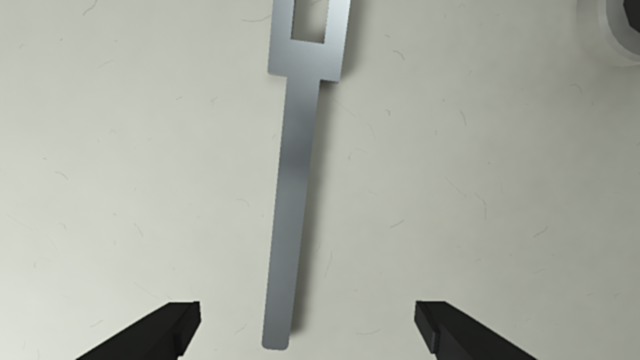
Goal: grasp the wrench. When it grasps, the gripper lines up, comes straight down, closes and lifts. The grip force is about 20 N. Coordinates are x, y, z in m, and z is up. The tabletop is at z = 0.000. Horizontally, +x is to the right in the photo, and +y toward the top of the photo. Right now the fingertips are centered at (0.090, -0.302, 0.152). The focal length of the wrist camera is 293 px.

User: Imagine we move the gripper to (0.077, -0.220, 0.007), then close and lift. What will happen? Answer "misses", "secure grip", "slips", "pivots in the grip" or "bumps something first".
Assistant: pivots in the grip
